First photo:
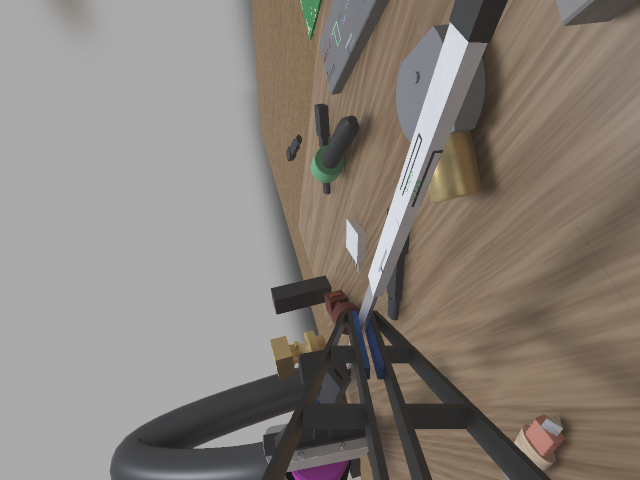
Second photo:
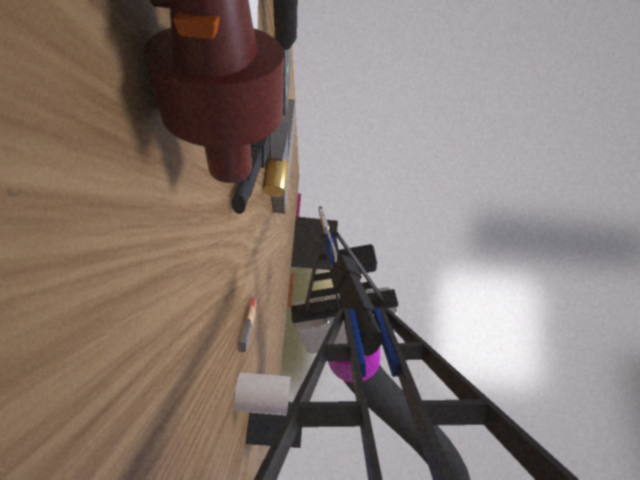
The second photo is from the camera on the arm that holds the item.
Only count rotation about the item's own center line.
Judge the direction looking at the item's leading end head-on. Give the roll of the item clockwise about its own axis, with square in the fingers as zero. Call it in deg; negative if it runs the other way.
-29
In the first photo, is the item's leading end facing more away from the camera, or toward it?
toward
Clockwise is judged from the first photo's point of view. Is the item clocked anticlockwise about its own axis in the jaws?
yes
